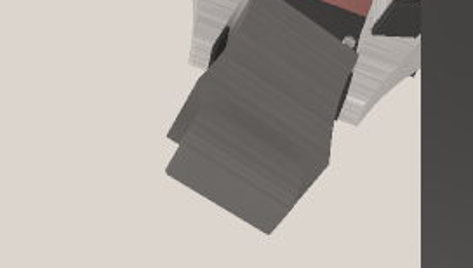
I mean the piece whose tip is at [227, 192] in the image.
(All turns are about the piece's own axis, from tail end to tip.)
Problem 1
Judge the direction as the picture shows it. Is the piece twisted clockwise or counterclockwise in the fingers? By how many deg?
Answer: clockwise, 15°
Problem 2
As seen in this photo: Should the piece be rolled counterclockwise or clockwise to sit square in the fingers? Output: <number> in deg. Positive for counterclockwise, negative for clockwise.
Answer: +15
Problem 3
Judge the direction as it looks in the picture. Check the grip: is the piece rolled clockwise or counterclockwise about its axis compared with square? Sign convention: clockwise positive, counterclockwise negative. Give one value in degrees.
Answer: +15
